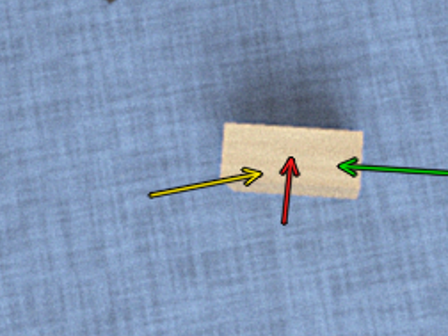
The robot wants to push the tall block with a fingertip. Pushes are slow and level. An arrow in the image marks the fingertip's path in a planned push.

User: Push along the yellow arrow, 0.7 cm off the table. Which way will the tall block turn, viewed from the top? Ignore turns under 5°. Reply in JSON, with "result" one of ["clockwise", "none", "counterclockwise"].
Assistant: {"result": "none"}
